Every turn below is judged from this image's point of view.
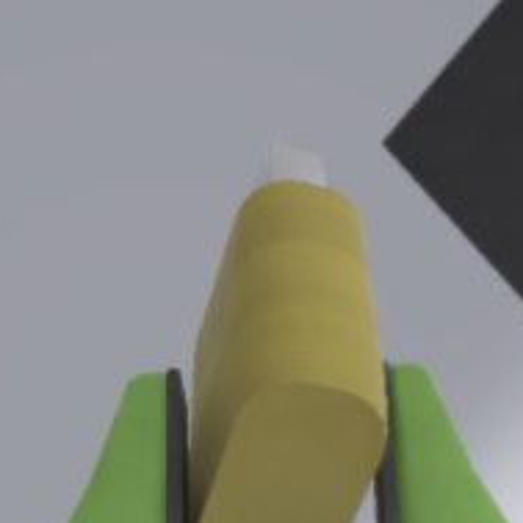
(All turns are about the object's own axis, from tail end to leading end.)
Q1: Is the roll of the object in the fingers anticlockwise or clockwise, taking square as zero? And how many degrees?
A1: clockwise, 18 degrees
